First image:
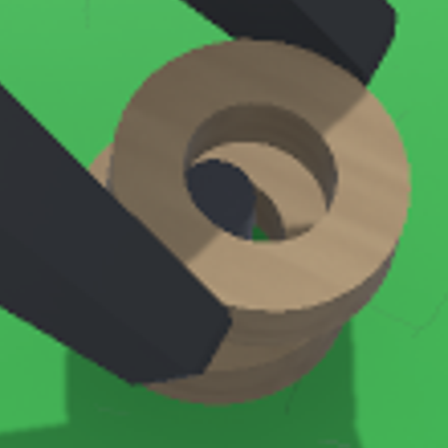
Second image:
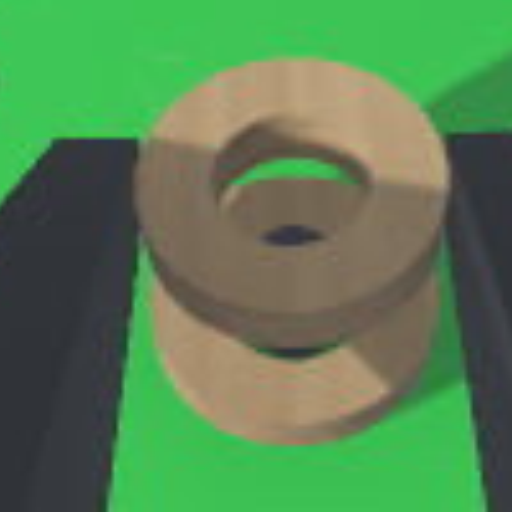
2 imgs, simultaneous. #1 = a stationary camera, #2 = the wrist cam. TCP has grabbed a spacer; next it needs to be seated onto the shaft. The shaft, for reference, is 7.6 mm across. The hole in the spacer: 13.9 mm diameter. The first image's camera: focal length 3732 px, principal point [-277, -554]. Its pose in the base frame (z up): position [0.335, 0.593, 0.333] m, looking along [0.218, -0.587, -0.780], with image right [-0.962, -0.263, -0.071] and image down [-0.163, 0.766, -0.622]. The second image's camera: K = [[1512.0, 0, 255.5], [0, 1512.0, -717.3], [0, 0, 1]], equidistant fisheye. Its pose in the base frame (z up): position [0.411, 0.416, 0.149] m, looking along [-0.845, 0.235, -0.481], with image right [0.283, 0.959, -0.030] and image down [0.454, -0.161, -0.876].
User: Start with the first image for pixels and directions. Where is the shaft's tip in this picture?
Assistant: [214, 196]

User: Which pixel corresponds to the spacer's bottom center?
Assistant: [251, 210]

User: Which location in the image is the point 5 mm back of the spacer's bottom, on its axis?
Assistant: [257, 185]

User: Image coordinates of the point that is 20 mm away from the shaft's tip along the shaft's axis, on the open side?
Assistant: [221, 90]

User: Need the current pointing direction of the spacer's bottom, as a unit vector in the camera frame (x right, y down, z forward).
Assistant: [0.01, 0.61, 0.79]

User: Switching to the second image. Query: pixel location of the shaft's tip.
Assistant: [293, 261]

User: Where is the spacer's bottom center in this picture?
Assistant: [294, 220]

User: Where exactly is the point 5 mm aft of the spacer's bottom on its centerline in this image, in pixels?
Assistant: [292, 194]

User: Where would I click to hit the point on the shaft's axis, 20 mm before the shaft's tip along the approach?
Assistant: [290, 162]

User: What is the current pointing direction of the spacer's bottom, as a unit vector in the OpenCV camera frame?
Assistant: [0.05, 0.91, 0.42]

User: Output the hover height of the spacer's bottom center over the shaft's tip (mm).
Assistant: 1.0 mm

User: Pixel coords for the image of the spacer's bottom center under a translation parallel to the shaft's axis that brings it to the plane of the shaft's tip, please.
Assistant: [294, 225]

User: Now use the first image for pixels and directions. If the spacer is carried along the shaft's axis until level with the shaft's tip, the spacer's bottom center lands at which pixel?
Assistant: [250, 215]

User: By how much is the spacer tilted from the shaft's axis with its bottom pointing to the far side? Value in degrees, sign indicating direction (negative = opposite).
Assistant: 0

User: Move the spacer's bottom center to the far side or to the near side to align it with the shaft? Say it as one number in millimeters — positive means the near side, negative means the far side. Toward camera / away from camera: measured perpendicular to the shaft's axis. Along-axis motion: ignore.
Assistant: -1.6

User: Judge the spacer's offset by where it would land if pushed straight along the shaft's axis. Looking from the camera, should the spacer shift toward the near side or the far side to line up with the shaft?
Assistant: Far side

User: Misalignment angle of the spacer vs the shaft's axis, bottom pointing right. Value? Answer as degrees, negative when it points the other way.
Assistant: -4

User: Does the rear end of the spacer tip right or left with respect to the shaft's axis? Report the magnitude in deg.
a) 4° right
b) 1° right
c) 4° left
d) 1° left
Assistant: a
